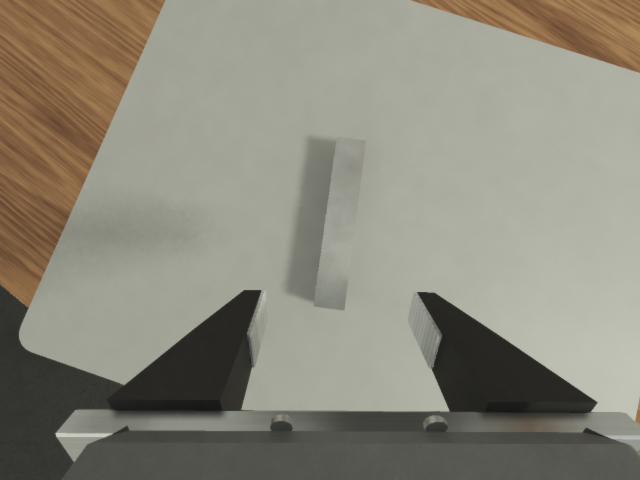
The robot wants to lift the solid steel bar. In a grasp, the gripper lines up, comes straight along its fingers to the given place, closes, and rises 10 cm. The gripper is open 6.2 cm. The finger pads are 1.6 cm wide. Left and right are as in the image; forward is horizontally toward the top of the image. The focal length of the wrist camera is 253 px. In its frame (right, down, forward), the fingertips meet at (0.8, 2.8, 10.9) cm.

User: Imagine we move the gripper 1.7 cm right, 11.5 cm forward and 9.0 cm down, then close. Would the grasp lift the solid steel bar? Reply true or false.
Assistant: false

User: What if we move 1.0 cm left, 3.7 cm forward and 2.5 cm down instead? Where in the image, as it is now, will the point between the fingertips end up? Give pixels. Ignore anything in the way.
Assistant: (315, 228)

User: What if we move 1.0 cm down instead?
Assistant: (336, 301)

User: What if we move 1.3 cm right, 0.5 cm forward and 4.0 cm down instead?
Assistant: (354, 286)

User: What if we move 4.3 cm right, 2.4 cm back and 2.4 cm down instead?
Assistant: (417, 345)

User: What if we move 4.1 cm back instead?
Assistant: (339, 405)

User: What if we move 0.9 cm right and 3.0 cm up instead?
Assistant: (375, 320)

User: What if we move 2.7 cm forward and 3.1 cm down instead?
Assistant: (333, 248)
